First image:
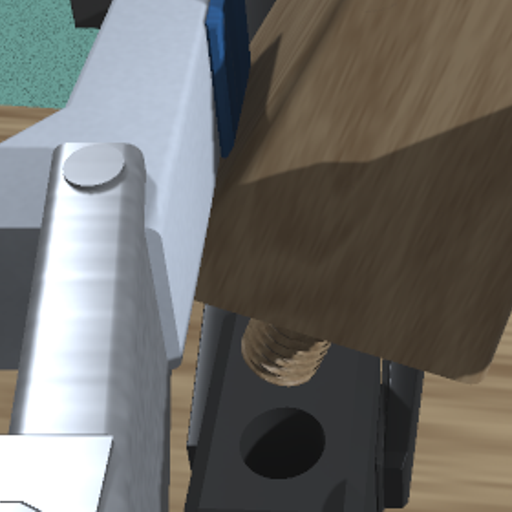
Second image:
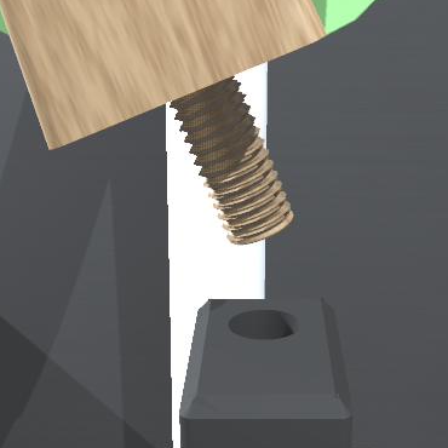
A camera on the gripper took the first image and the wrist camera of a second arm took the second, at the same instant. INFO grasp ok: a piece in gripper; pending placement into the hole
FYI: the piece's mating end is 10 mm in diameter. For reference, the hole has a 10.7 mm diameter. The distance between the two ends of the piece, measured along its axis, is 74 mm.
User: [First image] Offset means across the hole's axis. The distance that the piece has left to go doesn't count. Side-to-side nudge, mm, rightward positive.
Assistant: -0.6 mm

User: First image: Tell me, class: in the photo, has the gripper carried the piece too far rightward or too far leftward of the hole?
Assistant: It has carried it too far rightward.

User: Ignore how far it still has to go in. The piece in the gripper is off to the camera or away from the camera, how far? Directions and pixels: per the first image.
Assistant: Away from the camera, 1.2 mm.

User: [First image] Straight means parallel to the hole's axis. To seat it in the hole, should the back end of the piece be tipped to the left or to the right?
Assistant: left
